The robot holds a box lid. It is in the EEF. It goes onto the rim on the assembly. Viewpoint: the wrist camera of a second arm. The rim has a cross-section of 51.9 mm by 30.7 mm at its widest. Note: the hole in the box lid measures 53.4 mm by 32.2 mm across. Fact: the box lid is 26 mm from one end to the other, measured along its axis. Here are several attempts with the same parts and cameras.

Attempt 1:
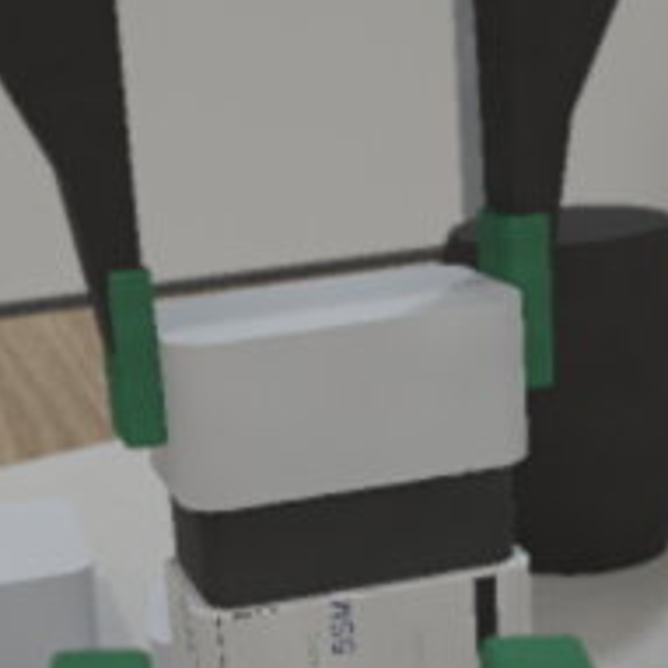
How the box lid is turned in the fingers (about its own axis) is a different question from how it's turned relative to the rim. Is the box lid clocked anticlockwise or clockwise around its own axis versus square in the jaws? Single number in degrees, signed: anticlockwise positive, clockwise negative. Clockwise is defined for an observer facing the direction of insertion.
0
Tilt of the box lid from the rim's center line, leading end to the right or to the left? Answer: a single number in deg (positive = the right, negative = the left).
0
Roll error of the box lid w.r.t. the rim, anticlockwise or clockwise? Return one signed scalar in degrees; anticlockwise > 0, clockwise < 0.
0
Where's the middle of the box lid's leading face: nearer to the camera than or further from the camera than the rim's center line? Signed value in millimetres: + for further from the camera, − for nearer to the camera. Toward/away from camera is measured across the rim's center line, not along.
0.0
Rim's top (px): [334, 464]
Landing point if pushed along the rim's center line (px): [334, 464]
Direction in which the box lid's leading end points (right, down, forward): [0.10, 0.94, 0.31]

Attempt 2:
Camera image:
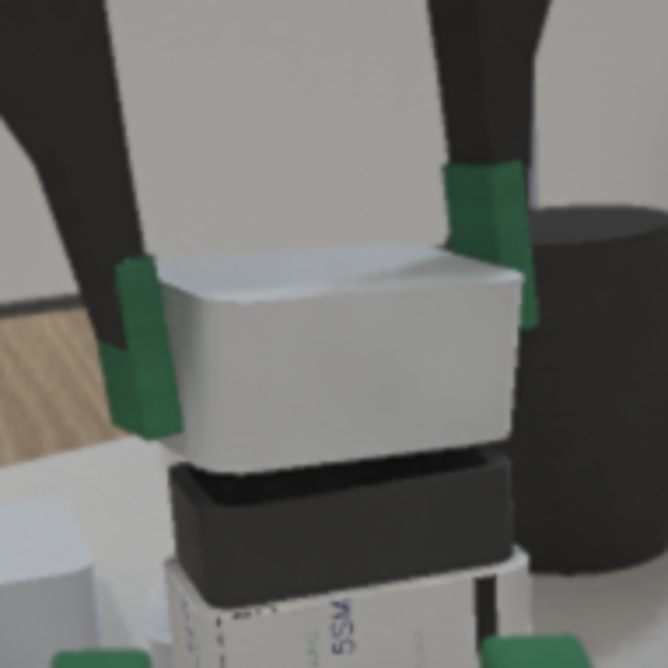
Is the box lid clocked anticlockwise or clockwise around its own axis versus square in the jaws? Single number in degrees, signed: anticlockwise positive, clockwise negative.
0
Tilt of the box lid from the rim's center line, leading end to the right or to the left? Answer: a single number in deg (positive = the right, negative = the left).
-7
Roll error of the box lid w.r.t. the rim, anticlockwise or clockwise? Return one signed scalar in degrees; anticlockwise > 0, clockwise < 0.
+14
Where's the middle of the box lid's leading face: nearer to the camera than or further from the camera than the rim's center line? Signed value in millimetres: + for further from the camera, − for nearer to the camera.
+1.9
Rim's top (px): [334, 464]
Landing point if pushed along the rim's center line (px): [321, 462]
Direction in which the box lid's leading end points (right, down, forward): [-0.02, 0.95, 0.32]

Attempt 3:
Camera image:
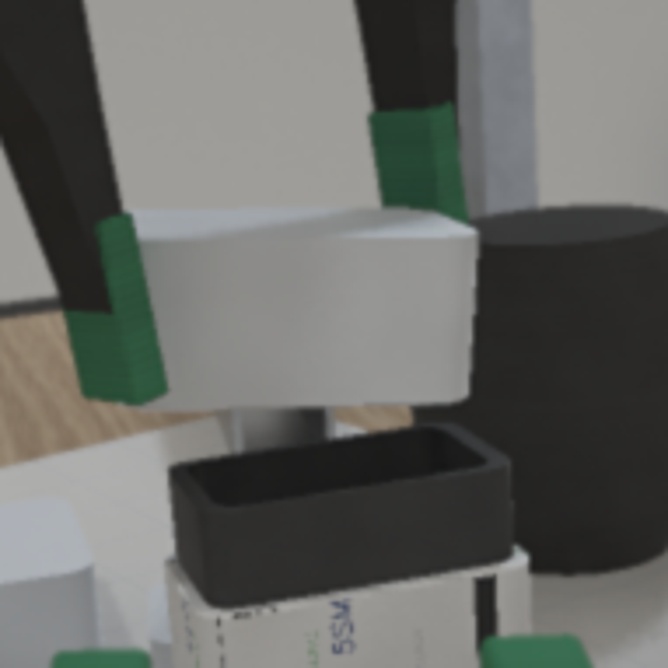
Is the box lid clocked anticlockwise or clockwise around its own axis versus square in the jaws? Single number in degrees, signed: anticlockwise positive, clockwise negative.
-32
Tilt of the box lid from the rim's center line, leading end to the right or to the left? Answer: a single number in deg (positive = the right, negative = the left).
-6
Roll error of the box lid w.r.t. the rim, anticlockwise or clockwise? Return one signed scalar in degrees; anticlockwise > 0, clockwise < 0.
-3
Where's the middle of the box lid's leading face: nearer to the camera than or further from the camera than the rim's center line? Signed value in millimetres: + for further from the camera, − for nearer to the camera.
+3.9
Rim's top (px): [334, 464]
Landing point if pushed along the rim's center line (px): [284, 461]
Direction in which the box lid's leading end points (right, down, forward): [-0.01, 0.96, 0.30]

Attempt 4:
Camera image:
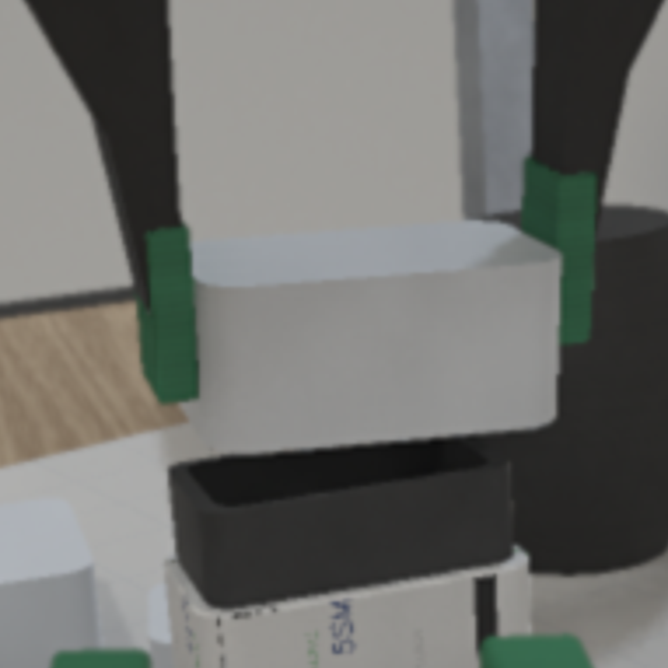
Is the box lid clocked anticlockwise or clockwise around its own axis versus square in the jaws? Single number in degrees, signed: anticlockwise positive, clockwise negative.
-3
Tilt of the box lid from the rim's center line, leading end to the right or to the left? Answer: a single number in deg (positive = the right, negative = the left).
-3
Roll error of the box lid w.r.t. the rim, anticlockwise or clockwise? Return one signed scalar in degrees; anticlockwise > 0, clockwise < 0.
-3
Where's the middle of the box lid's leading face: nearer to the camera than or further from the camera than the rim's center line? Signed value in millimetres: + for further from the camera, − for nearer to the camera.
+2.8
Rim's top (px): [334, 464]
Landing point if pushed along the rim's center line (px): [365, 457]
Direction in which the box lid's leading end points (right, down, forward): [0.04, 0.94, 0.35]
